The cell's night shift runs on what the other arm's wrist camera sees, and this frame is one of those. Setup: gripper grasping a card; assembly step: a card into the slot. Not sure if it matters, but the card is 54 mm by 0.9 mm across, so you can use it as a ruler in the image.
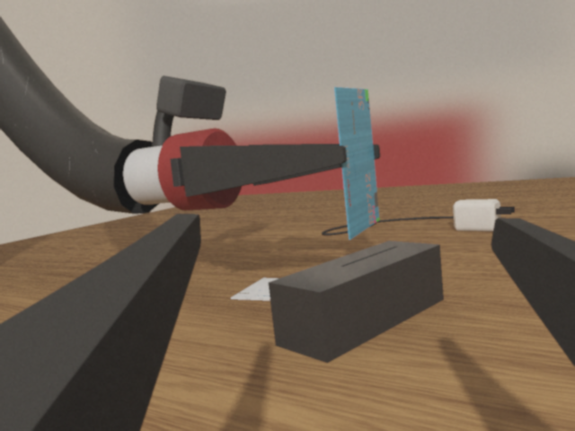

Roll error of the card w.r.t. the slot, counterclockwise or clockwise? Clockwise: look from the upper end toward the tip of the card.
Counterclockwise
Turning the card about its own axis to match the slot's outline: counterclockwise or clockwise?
Clockwise
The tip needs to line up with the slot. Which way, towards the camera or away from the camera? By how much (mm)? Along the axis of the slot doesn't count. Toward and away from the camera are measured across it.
Can't tell exactly from this view: somewhere between 6.0 mm towards and 6.0 mm away. I'd look again from closer, or from another side.
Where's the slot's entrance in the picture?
(370,255)
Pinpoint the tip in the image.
(365,229)
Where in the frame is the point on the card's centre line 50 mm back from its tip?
(358,148)
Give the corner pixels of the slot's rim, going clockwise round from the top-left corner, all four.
(342,265), (394,246), (396,246), (344,265)
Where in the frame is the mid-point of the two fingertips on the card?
(363,152)
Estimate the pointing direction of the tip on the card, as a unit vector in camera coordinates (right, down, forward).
[0.12, 0.98, 0.16]
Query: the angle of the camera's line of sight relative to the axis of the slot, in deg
77°
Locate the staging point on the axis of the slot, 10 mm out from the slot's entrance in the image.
(369,240)
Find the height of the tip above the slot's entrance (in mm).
16.6 mm
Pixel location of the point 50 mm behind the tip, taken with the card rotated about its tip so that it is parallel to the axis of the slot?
(358,148)
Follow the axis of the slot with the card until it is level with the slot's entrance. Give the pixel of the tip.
(367,255)
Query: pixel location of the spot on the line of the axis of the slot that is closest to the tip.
(368,229)
